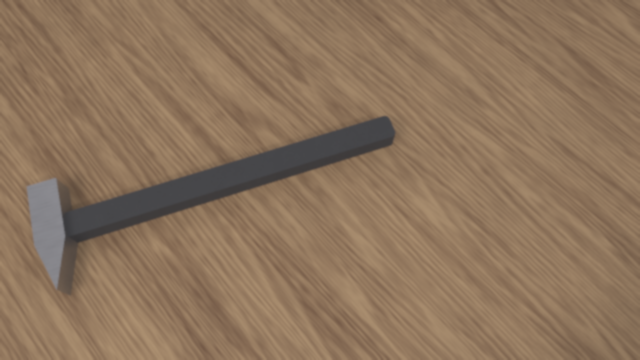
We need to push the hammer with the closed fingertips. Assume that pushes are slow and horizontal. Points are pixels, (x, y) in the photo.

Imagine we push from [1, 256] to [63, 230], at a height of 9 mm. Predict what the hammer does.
It slides along with almost no turn.
